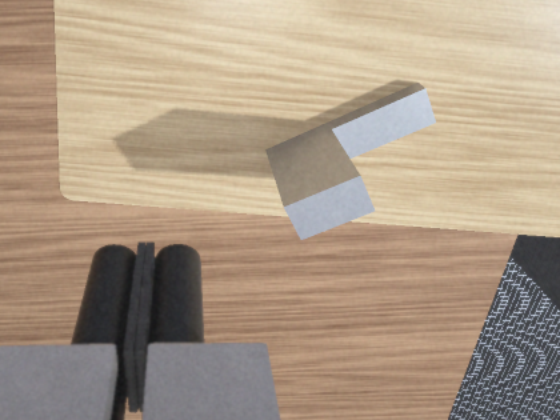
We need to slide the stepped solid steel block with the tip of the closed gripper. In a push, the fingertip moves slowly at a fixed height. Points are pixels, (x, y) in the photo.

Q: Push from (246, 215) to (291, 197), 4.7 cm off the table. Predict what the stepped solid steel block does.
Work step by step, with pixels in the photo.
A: In the photo, it goes mostly right.
The center of mass is at (327, 167). Projected to the push's height, it's at (333, 179).
The push's line passes through the center of mass.
Pushing right, through the center of mass, slides it with almost no turn.
Answer: It slides along with almost no turn.
